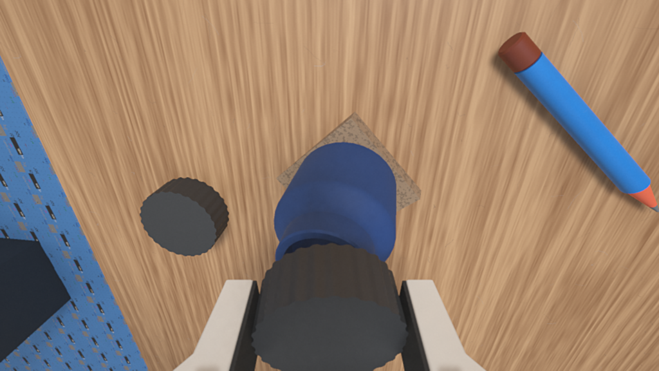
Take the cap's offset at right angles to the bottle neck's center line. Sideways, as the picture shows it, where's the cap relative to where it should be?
Too far right
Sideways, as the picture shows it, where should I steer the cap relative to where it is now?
Further left
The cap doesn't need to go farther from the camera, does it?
Yes, it does.
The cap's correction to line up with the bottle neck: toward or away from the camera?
Away
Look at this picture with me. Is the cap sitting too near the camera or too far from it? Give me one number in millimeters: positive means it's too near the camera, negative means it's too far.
+5.5 mm
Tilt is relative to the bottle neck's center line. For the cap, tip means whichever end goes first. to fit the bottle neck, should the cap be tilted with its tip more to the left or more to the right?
right
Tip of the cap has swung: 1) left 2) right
1
